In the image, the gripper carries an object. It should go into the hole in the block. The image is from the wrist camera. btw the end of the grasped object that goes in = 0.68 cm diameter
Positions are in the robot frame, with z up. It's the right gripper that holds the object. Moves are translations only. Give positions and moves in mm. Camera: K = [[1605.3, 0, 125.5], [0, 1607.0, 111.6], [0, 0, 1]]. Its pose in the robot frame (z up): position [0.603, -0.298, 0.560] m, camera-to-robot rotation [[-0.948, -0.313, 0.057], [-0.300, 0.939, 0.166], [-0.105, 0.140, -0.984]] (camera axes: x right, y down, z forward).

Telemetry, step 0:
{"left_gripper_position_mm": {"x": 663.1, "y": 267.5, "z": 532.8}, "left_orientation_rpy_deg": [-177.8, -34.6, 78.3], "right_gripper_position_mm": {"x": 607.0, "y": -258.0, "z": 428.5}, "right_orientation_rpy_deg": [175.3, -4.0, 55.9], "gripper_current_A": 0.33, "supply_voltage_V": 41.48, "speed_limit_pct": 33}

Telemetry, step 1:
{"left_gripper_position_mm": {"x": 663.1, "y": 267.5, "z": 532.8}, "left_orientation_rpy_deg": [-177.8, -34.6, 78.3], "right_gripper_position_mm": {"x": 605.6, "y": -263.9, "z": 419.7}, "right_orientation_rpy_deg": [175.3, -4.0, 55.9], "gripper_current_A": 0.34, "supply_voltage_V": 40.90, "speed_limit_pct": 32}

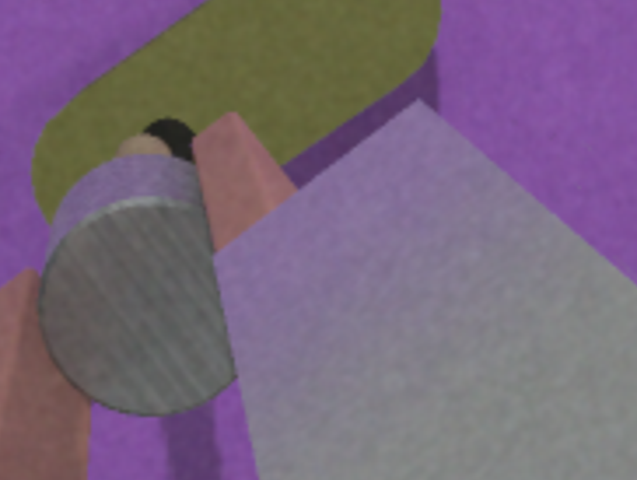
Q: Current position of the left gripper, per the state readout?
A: {"x": 663.1, "y": 267.5, "z": 532.8}
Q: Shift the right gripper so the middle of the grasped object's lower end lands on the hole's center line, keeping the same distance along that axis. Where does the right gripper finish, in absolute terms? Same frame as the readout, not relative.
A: {"x": 604.0, "y": -262.6, "z": 419.7}
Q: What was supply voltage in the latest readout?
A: 40.90 V
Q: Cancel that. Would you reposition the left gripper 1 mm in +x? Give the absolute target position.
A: {"x": 664.1, "y": 267.5, "z": 532.8}
